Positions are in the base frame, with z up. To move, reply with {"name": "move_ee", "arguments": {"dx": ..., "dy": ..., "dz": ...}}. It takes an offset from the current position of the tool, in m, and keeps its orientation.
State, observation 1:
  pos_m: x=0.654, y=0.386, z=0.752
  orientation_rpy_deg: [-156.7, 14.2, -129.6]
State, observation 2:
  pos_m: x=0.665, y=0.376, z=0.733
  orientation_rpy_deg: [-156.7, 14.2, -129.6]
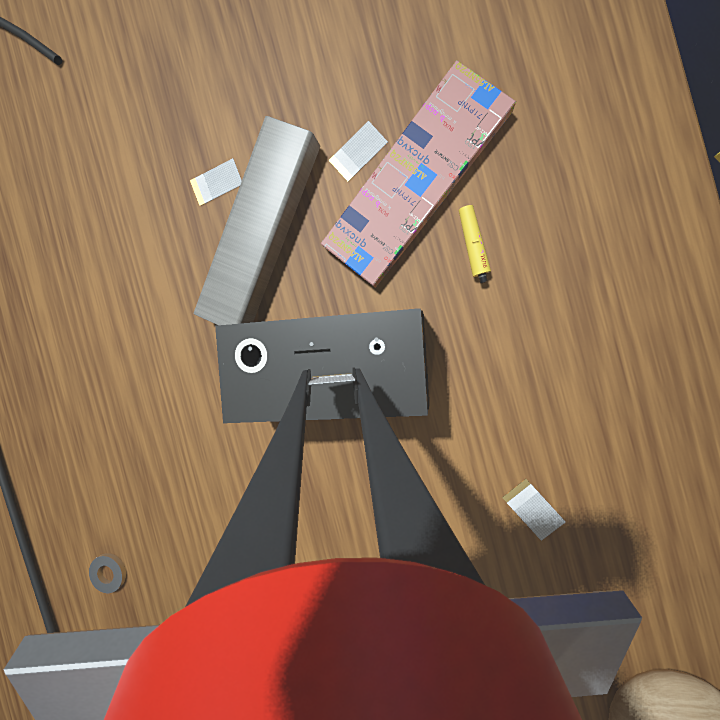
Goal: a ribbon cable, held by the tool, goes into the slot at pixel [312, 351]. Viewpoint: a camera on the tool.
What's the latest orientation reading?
[-156.7, 14.2, -129.6]

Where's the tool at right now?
x=0.665, y=0.376, z=0.733
